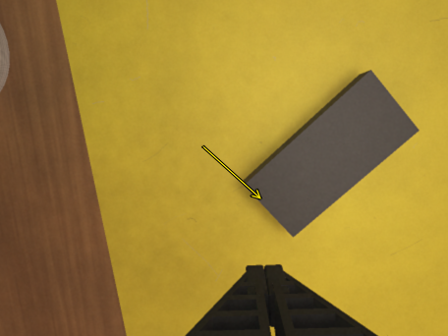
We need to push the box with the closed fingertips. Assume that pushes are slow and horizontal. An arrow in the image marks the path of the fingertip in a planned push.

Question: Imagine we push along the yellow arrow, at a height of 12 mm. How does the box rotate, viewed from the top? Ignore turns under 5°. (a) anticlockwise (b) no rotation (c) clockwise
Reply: a
